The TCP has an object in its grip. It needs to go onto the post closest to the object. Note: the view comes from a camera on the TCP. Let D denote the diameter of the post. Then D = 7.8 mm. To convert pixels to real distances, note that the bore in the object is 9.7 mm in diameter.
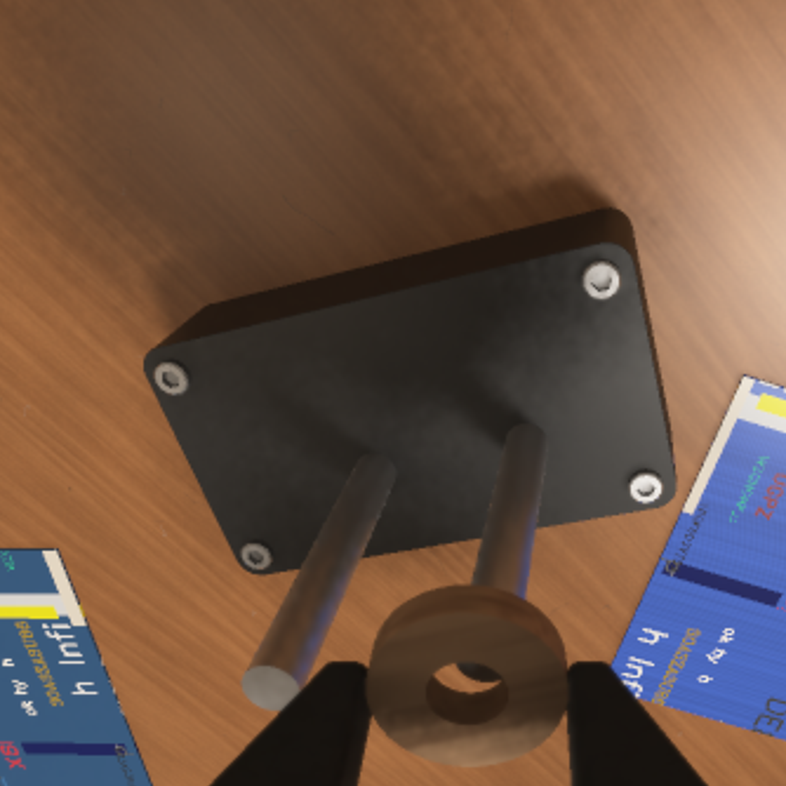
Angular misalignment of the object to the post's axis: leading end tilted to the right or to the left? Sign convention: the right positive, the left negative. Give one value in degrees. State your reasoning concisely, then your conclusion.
Leading end at [469, 662]
10 mm back along its center line: [465, 720]
If it were straight, that would be at [456, 720]
The difference has a component of 8.4 px to the right
At about 8.88 px/mm, that's 8.4 / 8.88 = 0.9 mm
Its back end leans asin(0.9 / 10) = 5° that way, so its leading end points to the left
Answer: -5

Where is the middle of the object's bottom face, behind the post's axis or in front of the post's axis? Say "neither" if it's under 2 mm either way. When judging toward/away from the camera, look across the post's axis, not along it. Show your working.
Leading end at [469, 662], post at [484, 658]
Gap along the axis ≈ 1.3 mm
Pushed straight on, it lands at [470, 655]
Its miss has a component of 0.3 px toward the viewer
Scale that way ≈ 6.21 px/mm
Offset = 0.3 / 6.21 = 0.0 mm
Answer: neither

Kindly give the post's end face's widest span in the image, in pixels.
63 px

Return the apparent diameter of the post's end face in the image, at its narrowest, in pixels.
48 px

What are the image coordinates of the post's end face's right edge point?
[515, 665]

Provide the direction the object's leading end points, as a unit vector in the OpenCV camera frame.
[0.00, -0.52, 0.85]

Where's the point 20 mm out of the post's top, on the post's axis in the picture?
[460, 782]
